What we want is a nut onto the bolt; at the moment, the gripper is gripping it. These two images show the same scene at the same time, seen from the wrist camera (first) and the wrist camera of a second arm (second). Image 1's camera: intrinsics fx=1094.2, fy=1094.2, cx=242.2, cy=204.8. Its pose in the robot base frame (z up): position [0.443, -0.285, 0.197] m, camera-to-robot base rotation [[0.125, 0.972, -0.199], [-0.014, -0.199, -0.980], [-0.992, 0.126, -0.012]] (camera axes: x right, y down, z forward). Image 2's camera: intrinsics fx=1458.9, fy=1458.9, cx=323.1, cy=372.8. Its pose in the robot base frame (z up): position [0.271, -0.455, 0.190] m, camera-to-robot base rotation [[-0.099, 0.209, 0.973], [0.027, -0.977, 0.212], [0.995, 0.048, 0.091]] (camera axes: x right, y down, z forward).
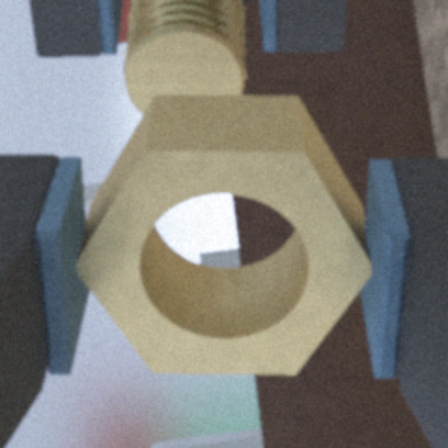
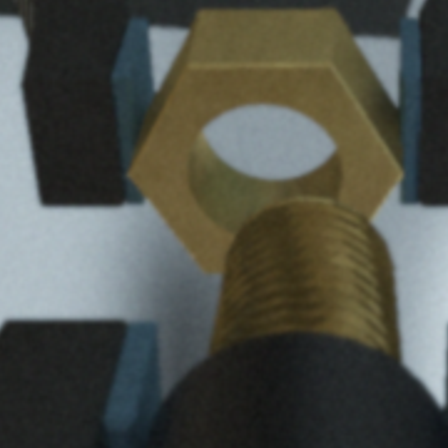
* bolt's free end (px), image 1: (184, 82)
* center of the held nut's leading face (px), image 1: (226, 203)
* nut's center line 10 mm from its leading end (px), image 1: (224, 250)
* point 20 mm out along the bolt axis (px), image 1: (181, 175)
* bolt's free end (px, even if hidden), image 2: (308, 272)
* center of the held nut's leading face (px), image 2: (265, 175)
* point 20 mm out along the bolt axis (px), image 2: (311, 193)
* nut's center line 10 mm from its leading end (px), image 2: (270, 130)
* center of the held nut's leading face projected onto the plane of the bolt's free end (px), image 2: (253, 272)
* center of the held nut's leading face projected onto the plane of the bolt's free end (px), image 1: (224, 81)
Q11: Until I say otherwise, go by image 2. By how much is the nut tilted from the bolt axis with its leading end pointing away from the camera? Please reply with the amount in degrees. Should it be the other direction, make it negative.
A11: +10
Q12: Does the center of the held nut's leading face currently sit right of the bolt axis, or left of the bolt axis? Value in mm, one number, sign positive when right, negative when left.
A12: -5.0
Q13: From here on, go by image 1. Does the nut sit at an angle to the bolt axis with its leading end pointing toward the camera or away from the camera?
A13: away
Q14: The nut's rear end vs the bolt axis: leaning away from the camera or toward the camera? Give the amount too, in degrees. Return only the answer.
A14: toward, 9°
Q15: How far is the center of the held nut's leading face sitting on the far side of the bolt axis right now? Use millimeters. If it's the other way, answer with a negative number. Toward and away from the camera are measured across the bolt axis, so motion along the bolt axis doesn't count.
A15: -0.2
